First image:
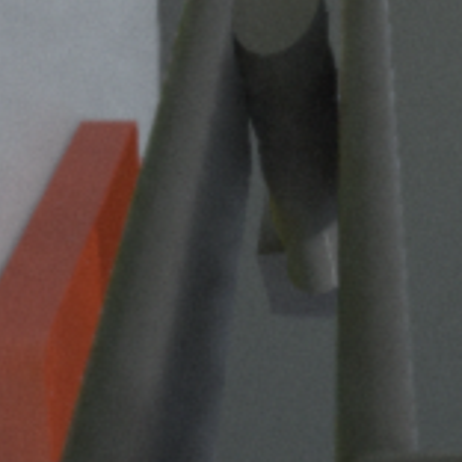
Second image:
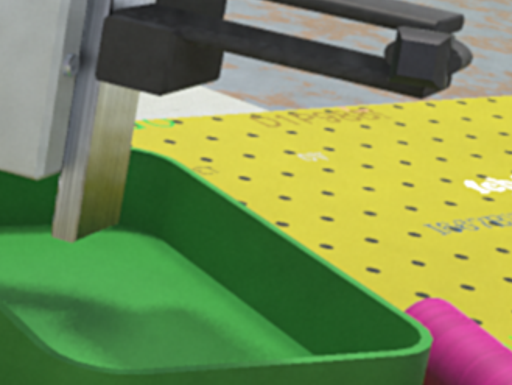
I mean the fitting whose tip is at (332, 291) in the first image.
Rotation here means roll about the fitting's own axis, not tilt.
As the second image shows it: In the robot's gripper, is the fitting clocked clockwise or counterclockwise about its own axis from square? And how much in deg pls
Counterclockwise, 2 degrees

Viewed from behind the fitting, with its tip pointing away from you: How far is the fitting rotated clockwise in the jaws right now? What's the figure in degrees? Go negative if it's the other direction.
+2
